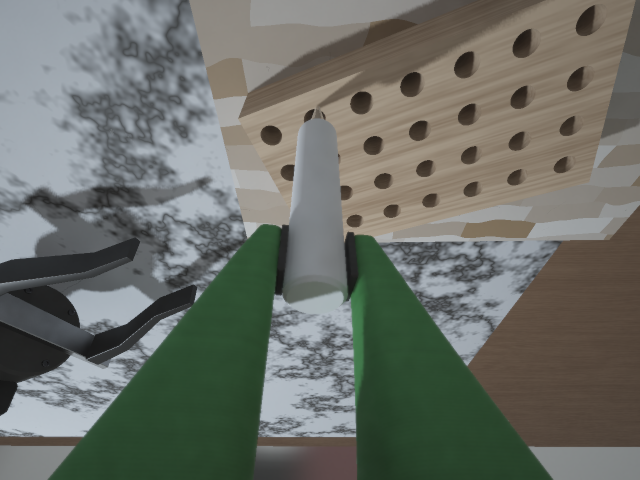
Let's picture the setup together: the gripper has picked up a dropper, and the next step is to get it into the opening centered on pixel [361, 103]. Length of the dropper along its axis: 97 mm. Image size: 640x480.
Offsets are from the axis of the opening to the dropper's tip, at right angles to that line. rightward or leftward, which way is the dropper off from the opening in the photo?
leftward
